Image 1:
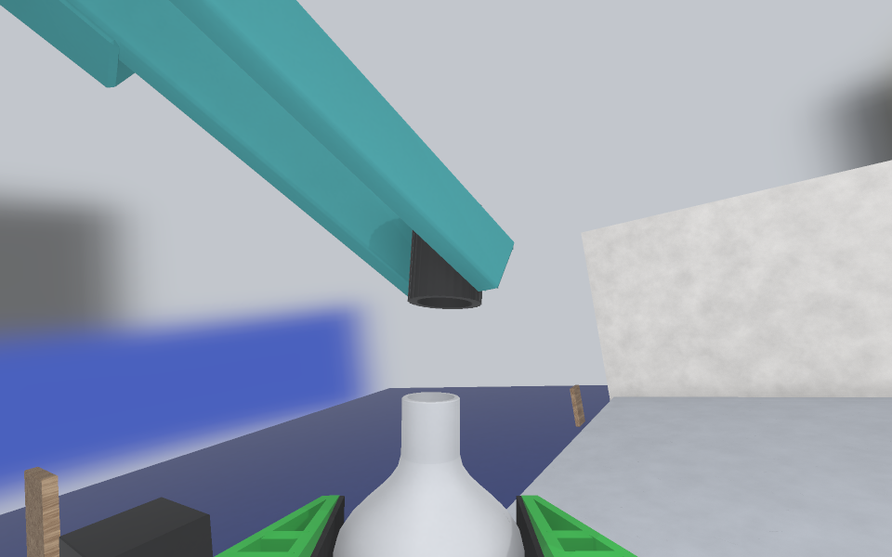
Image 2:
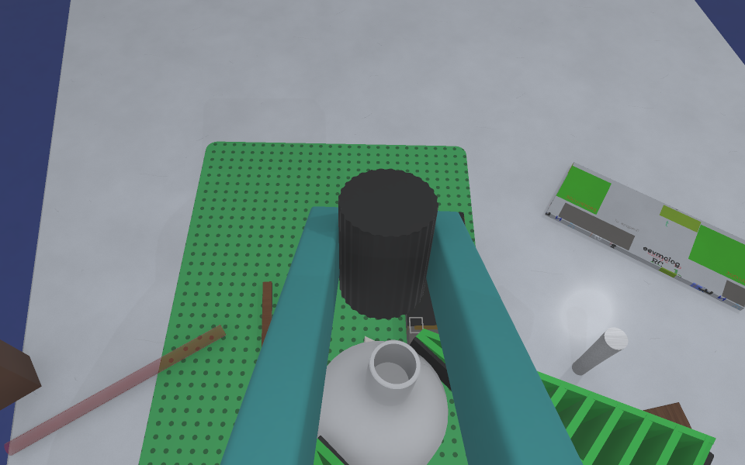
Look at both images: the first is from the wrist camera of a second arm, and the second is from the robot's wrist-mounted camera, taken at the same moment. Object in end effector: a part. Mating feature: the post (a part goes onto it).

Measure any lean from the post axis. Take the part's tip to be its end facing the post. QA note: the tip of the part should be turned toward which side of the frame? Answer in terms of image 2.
Left

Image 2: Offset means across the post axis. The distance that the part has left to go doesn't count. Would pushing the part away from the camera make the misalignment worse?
Yes

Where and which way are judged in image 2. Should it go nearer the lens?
Yes

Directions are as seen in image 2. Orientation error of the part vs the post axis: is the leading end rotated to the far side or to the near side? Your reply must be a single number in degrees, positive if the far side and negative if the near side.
-5

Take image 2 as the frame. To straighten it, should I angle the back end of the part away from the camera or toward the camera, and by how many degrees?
Toward the camera, 5 degrees

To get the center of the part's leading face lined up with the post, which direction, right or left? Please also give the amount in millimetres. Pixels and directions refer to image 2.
8 mm right

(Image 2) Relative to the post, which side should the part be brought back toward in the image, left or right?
Right
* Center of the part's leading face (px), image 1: (444, 303)
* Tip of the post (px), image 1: (431, 396)
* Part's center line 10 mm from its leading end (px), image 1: (446, 267)
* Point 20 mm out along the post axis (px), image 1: (431, 311)
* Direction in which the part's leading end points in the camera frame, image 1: [-0.04, 0.97, -0.24]
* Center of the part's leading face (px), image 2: (381, 284)
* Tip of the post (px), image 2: (395, 363)
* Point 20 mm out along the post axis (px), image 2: (407, 328)
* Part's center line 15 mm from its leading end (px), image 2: (385, 241)
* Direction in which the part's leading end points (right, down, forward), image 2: [-0.04, 0.68, 0.73]
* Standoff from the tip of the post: 23 mm
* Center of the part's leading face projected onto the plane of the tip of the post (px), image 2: (371, 328)
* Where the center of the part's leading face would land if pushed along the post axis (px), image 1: (444, 389)
